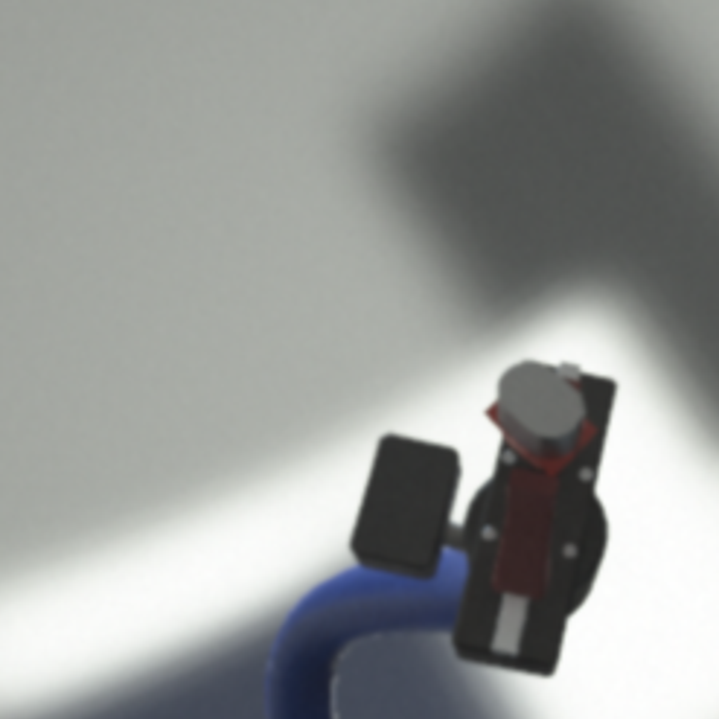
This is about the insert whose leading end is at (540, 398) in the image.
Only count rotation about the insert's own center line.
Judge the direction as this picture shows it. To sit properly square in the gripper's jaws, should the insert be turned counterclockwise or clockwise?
counterclockwise

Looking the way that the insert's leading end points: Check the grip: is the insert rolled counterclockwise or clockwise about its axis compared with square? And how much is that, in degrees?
counterclockwise, 30 degrees
